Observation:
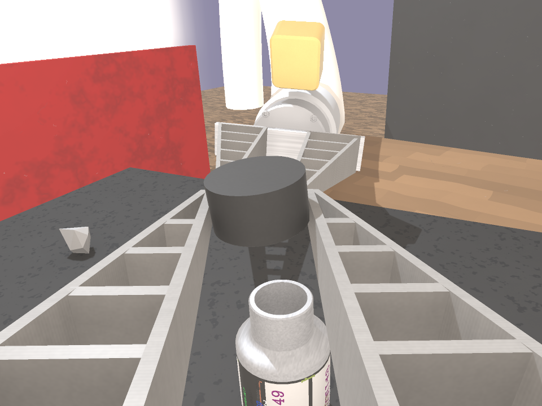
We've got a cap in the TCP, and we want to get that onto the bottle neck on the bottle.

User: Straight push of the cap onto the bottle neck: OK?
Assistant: No. Swing the cap's top 4 degrees right, pivoting on its bottom. Shift the cap 5 mm right and 10 mm away from the camera. Then slide it straight on.
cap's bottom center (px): (261, 221)
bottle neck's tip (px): (280, 297)
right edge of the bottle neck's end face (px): (311, 295)
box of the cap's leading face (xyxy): [213, 200, 309, 247]
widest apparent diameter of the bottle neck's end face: 62 px
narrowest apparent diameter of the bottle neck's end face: 38 px
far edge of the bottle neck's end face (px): (279, 279)
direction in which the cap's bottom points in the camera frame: [0.13, 0.89, 0.44]
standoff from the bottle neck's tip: 35 mm
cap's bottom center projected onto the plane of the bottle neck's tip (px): (267, 318)
